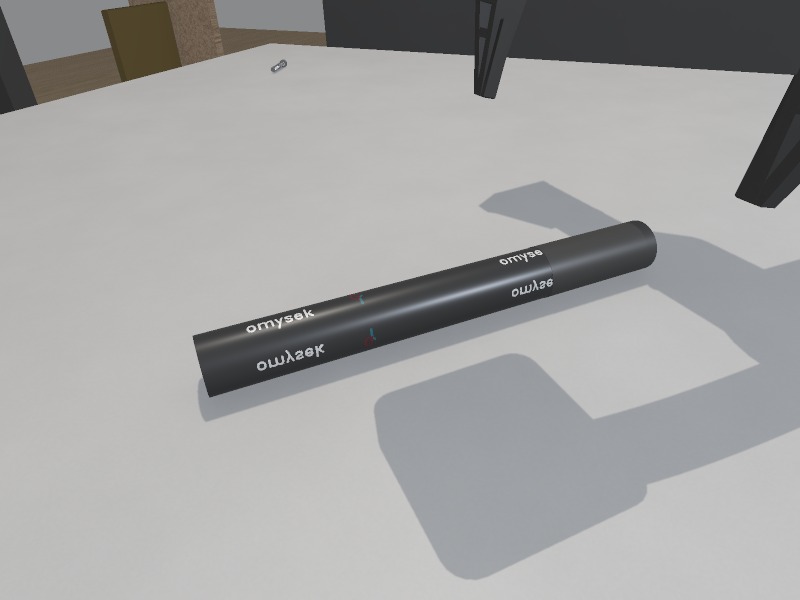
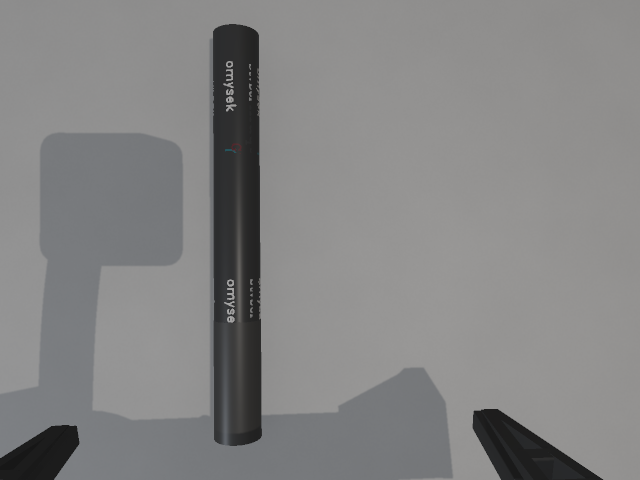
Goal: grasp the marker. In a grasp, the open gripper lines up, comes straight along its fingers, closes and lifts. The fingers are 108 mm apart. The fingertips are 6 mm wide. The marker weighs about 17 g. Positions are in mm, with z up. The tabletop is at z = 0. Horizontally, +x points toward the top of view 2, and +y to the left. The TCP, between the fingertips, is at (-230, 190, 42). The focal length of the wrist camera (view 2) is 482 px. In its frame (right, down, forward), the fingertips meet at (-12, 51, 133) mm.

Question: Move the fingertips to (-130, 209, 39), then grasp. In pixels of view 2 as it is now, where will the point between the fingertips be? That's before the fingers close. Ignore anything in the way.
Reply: (210, 67)

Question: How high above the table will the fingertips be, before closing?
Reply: 39 mm

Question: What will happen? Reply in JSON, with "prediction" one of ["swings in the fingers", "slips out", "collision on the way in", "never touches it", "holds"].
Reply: {"prediction": "never touches it"}
